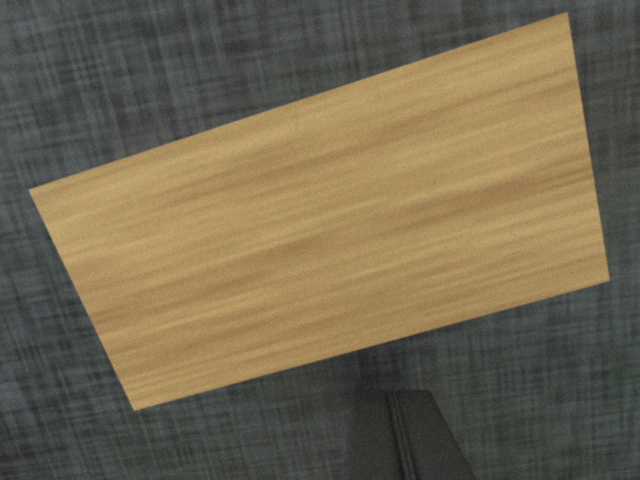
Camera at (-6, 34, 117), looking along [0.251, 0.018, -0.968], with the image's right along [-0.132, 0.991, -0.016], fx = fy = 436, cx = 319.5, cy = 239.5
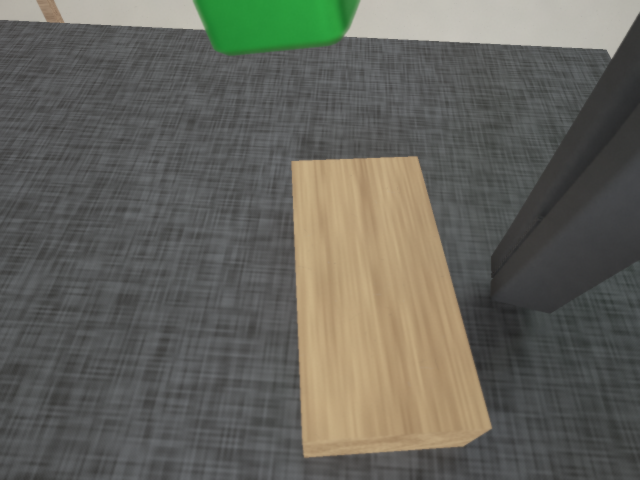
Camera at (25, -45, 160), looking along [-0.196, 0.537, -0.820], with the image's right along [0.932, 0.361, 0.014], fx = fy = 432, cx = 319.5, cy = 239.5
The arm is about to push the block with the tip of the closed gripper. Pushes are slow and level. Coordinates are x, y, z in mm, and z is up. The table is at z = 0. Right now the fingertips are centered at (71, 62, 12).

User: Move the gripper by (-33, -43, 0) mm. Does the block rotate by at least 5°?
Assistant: Yes

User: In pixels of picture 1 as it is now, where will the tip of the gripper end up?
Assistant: (245, 296)
